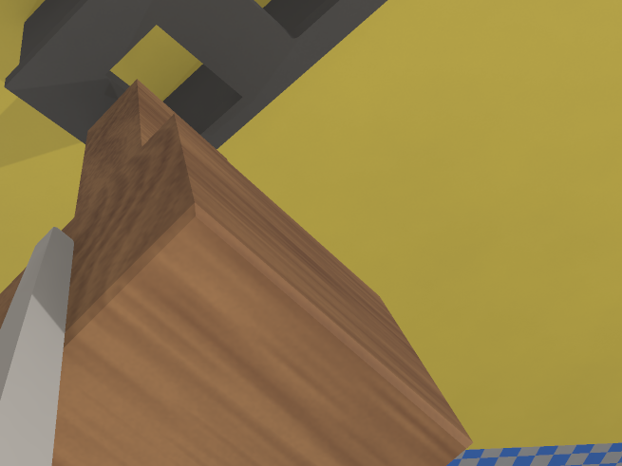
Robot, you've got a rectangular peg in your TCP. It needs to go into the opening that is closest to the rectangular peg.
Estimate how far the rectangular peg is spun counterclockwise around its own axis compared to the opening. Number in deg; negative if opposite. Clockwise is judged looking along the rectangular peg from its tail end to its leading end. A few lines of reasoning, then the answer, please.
Across its leading end, its midline runs from [133, 170] to [182, 119]
Matched to the opening, that would run from [133, 170] to [182, 119]
So it's rolled about 0°
=> 0
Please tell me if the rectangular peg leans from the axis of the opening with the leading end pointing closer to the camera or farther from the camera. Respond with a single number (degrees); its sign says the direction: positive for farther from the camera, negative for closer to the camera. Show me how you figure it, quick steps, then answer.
Leading end at [157, 144]
50 mm back along its center line: [166, 210]
If it were straight, that would be at [177, 258]
The difference has a component of 43.8 px closer to the camera
At about 3.07 px/mm, that's 43.8 / 3.07 = 14.3 mm
Its tail end leans asin(14.3 / 50) = 17° that way, so its leading end points farther from the camera
=> 17
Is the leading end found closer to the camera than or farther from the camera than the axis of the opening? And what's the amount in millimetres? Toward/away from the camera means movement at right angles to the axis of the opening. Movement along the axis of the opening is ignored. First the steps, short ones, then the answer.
Leading end at [157, 144], opening at [175, 86]
Gap along the axis ≈ 10.8 mm
Pushed straight in, it lands at [154, 125]
Its miss has a component of 34.5 px farther from the camera
Scale that way ≈ 2.69 px/mm
Offset = 34.5 / 2.69 = 12.8 mm
=> farther, 12.8 mm
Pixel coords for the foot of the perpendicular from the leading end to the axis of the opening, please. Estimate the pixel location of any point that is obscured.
[179, 104]
